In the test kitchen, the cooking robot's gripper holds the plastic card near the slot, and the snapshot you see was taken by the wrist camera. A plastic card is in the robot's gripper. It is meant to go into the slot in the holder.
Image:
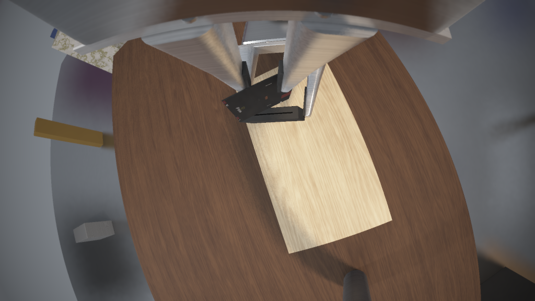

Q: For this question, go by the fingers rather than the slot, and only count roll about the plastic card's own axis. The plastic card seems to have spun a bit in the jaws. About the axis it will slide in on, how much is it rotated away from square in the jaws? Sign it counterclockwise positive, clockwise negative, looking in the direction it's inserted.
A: 25°

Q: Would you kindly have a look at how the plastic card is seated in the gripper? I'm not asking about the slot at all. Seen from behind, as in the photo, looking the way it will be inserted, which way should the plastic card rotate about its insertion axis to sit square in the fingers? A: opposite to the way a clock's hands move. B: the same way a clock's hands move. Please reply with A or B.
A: B

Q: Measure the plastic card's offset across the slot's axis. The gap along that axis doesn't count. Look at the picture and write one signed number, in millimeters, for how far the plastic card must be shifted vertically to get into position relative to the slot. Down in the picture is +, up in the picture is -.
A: +4 mm

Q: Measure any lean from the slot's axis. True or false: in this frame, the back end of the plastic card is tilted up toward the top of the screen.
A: True

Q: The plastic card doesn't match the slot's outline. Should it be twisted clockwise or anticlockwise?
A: clockwise

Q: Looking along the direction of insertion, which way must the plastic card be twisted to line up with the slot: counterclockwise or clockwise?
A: clockwise

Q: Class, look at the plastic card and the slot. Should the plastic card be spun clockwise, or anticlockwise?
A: clockwise

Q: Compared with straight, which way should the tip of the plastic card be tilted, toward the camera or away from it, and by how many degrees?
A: Toward the camera, 17°
